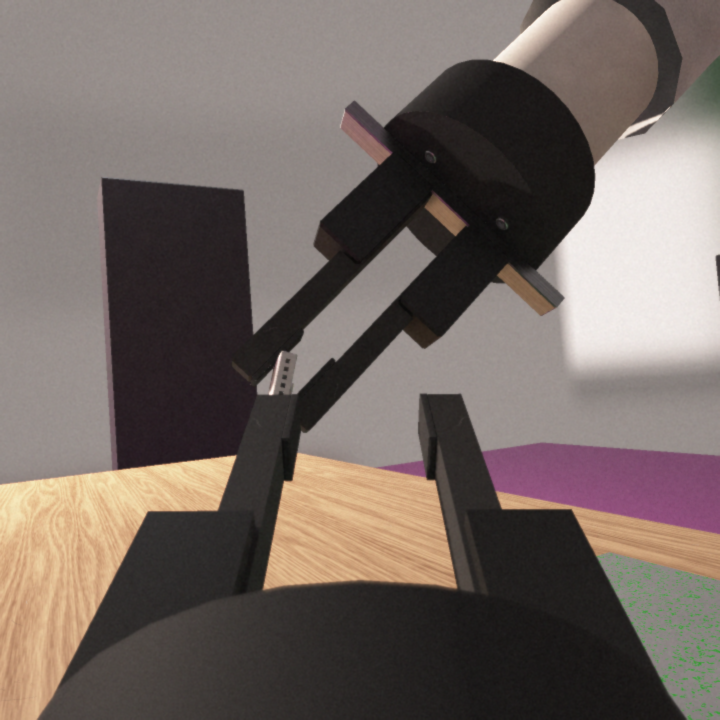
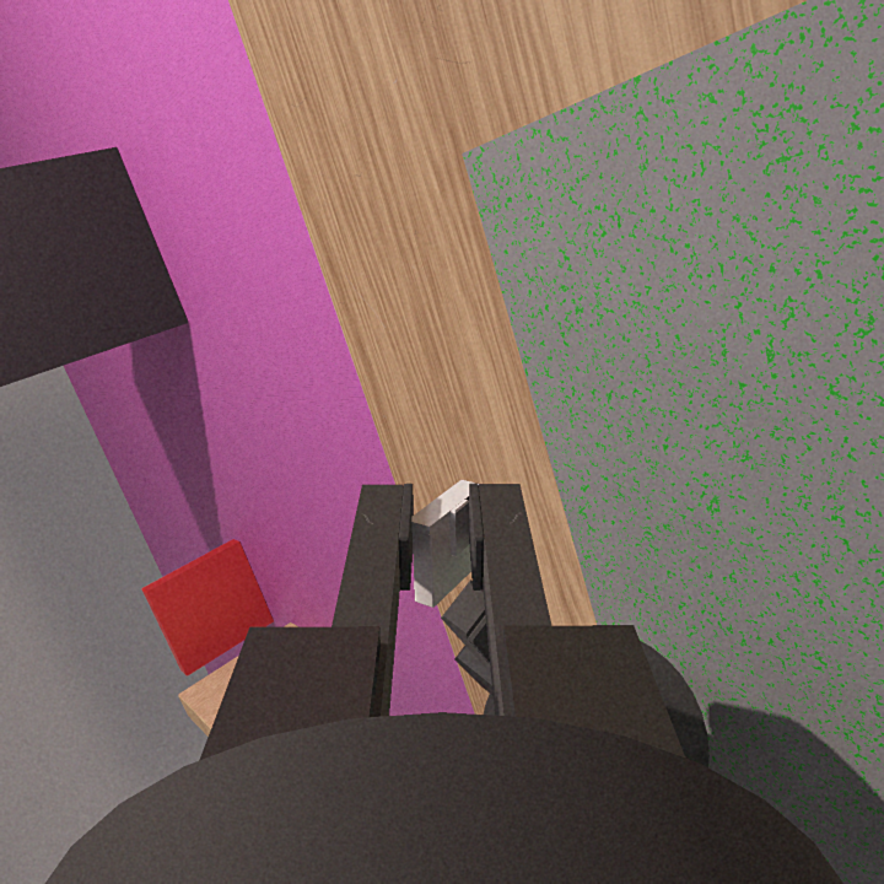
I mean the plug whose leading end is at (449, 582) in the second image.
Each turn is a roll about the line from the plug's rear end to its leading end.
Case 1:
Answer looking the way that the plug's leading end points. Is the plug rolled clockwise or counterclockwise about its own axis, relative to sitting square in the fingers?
clockwise
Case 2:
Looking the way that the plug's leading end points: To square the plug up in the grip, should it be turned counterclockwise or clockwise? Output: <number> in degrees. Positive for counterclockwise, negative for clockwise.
32.0
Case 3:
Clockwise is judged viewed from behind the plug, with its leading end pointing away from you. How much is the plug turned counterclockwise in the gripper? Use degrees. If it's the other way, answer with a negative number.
-32.0
